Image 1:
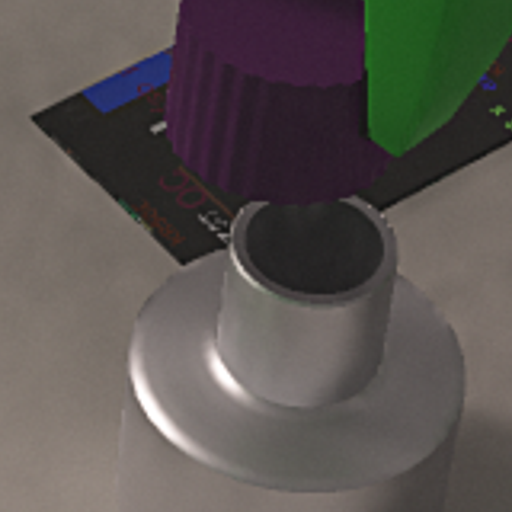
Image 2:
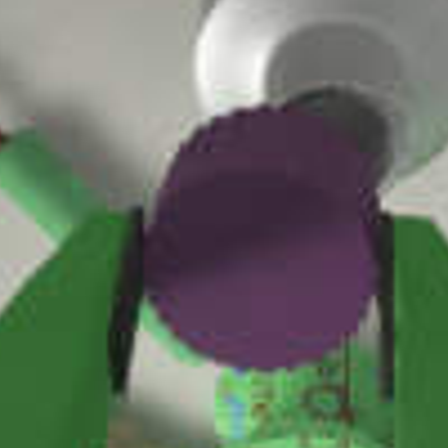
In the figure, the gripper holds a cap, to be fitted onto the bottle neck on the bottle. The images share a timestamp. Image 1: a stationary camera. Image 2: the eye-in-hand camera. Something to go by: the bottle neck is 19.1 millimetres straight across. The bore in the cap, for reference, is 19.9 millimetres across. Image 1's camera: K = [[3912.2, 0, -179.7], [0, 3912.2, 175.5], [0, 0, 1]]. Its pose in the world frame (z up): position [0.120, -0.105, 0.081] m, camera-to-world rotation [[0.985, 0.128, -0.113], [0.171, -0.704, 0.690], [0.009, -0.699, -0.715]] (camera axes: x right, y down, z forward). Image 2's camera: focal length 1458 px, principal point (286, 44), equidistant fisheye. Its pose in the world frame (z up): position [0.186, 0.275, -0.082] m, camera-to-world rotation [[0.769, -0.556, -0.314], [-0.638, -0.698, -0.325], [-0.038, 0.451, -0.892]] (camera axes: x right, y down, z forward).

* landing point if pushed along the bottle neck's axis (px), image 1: (269, 208)
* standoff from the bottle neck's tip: 12.5 mm
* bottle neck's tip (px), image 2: (333, 150)
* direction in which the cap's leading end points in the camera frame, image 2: [0.08, -0.36, 0.93]
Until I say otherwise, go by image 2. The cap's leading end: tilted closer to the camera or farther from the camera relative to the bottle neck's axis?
farther
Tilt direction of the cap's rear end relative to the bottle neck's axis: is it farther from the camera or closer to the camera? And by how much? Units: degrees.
closer, 5.2°
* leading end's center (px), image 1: (279, 130)
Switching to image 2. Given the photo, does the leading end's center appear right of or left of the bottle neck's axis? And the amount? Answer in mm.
left, 7.2 mm
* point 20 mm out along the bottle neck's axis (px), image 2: (331, 241)
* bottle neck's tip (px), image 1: (314, 243)
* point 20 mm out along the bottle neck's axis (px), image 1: (332, 117)
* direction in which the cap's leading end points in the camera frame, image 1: [-0.05, 0.76, 0.65]
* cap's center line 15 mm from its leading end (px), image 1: (297, 24)
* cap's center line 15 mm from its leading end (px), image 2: (258, 267)
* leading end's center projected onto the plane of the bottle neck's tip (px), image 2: (276, 149)
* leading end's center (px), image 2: (271, 203)
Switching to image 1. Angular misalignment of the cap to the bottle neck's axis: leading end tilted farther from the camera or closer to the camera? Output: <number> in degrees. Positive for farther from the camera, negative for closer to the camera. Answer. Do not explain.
-5.6
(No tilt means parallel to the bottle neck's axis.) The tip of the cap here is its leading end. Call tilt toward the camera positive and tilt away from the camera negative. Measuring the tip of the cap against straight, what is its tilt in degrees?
+5.6°
